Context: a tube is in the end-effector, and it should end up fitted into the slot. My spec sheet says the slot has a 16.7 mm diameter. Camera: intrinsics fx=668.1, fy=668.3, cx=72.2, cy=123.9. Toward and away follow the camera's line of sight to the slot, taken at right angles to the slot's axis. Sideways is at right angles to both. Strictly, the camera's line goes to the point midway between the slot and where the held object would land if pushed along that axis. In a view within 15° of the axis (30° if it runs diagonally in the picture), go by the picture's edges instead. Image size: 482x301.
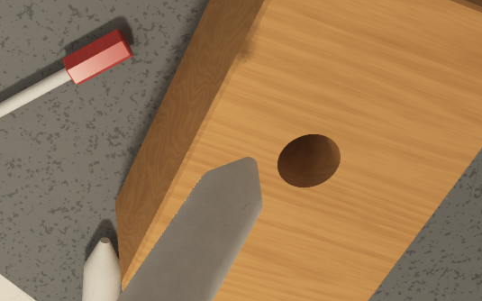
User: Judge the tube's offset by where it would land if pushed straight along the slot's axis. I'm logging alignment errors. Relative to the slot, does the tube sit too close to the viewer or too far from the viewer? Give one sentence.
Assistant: It sits too close to the viewer.
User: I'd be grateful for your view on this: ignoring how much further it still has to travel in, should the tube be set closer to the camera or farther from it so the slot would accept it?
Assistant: farther
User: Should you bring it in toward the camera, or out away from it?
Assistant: Out away from it
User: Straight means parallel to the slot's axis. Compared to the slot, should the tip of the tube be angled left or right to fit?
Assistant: Left.
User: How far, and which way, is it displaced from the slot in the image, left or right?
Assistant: 12.5 mm left
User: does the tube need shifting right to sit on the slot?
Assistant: yes
